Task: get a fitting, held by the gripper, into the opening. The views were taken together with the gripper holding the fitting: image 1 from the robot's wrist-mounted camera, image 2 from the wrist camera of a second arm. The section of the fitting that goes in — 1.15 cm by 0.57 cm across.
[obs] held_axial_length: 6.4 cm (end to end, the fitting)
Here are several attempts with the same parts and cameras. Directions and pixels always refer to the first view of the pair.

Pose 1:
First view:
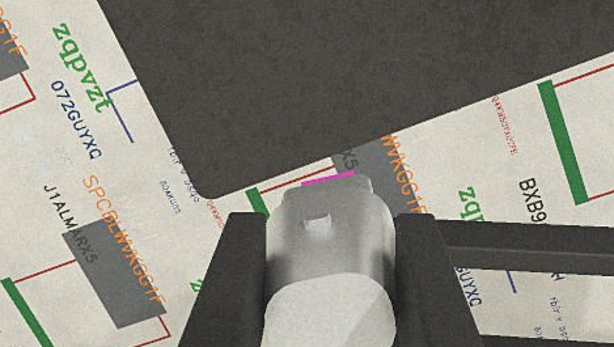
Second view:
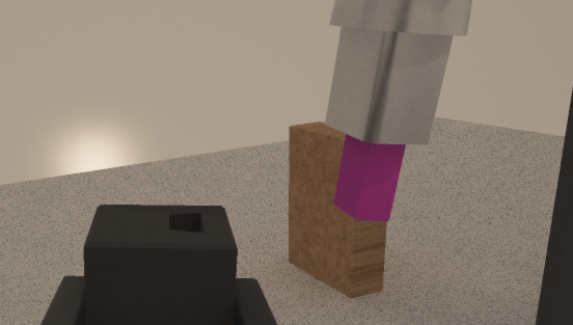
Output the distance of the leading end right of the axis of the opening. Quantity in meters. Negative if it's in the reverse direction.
-0.0029
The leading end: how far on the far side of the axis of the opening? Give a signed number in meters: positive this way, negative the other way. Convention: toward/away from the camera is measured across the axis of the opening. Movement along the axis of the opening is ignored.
-0.0318
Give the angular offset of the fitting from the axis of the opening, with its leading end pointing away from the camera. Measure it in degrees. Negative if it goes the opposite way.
3
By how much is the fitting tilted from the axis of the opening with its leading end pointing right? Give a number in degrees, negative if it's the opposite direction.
-1
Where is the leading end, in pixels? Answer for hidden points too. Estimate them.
(330, 188)

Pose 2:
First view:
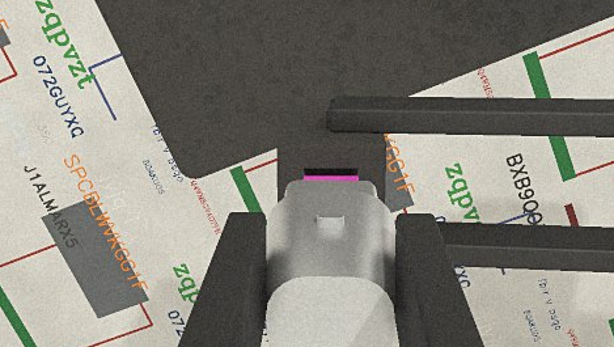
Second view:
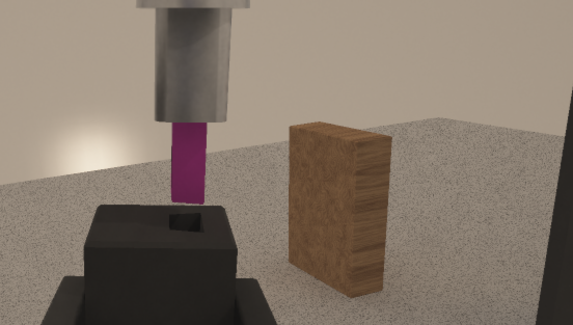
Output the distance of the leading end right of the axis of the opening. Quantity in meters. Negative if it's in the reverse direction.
0.0000
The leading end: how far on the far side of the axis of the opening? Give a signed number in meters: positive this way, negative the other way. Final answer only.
0.0000
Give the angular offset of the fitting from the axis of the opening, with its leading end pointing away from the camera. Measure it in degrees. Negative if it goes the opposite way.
0
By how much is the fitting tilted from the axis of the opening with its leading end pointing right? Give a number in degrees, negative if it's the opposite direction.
0
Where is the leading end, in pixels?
(330, 188)

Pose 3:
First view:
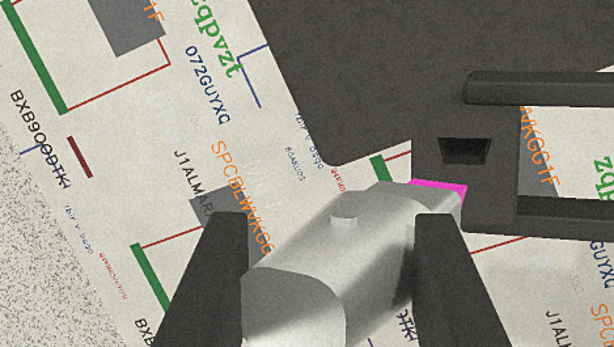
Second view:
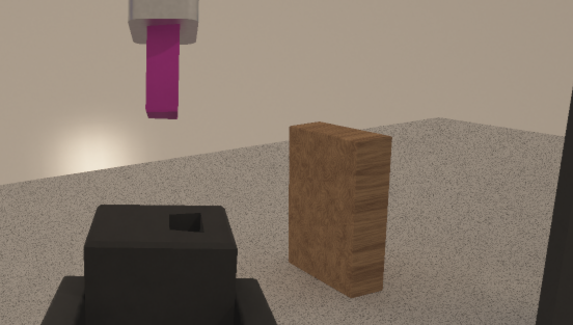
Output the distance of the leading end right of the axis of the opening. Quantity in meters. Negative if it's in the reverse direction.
-0.0040
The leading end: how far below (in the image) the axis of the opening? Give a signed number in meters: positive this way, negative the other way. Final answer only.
0.0048
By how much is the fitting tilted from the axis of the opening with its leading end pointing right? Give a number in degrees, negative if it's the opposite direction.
16
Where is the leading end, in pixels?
(440, 194)

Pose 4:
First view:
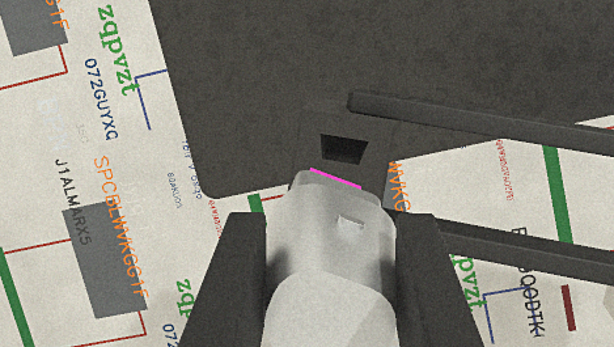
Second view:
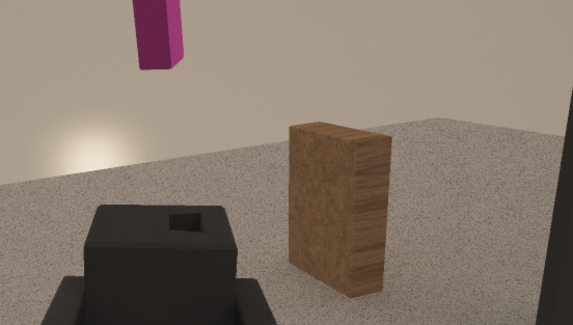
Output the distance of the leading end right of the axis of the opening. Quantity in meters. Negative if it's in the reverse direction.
-0.0011
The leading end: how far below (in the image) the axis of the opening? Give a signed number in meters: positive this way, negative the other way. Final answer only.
0.0047
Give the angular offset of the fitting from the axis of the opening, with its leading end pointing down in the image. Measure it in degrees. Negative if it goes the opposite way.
-7
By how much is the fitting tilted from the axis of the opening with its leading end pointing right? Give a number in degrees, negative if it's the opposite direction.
-3
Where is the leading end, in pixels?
(330, 188)

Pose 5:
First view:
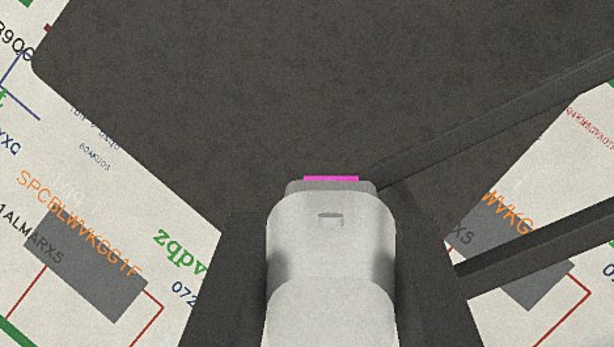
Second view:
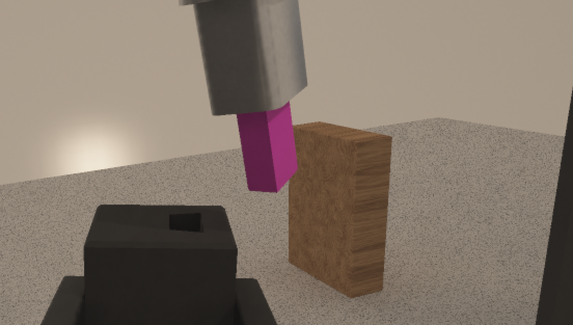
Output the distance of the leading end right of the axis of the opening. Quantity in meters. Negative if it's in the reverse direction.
-0.0046
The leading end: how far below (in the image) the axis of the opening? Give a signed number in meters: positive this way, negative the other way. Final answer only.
-0.0144
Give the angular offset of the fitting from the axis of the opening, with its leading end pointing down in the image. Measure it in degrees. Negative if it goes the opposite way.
-9
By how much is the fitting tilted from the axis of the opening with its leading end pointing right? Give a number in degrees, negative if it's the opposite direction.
-8
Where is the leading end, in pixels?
(330, 188)
